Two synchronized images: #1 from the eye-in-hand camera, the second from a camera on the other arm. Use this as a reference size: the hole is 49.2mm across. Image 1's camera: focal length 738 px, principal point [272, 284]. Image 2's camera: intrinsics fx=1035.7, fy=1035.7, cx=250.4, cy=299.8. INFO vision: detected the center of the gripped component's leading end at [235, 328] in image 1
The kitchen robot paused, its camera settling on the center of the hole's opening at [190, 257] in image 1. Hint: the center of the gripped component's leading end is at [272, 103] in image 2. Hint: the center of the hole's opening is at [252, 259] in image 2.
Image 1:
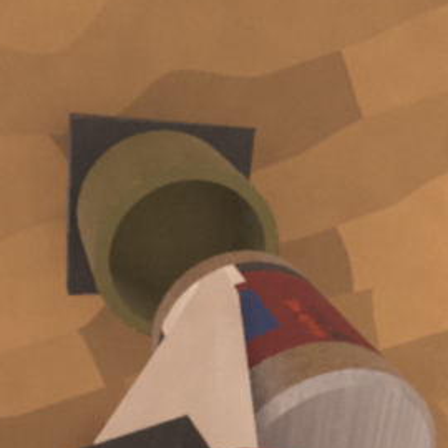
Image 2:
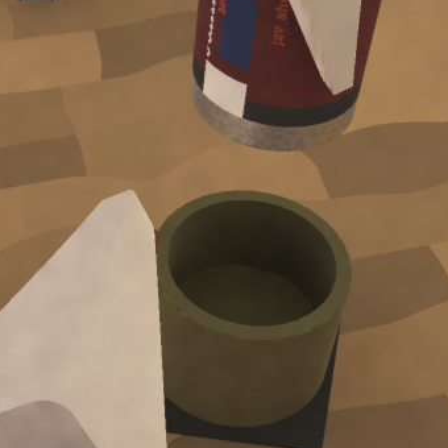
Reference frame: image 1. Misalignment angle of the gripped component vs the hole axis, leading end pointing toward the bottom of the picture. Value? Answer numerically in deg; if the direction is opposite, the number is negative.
+1
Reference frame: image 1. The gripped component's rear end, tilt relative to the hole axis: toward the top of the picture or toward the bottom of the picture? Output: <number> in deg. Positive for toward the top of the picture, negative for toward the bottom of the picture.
+1
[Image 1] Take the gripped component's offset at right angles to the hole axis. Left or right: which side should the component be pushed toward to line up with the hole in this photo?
right
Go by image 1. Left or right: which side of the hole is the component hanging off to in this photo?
left
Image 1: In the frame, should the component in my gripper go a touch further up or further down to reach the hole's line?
down
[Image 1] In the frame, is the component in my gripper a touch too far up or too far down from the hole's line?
up
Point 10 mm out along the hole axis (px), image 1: [198, 269]
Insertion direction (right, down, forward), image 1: [-0.33, -0.41, 0.85]
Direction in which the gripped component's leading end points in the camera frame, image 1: [-0.33, -0.38, 0.86]
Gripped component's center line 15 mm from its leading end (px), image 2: [280, 52]
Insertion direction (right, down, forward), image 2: [-0.12, 0.65, 0.75]
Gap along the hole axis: 54 mm
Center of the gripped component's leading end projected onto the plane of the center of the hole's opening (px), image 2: [246, 249]
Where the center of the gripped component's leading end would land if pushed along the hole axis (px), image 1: [183, 246]
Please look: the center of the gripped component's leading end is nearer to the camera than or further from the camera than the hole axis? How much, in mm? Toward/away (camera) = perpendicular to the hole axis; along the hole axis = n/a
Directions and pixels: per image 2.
4 mm further
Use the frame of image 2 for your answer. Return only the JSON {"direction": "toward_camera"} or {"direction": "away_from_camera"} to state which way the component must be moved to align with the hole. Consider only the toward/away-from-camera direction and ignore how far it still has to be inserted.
{"direction": "toward_camera"}
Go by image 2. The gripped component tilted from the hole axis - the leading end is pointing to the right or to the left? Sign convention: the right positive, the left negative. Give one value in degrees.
0
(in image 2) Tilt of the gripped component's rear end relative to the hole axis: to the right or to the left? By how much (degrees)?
0°
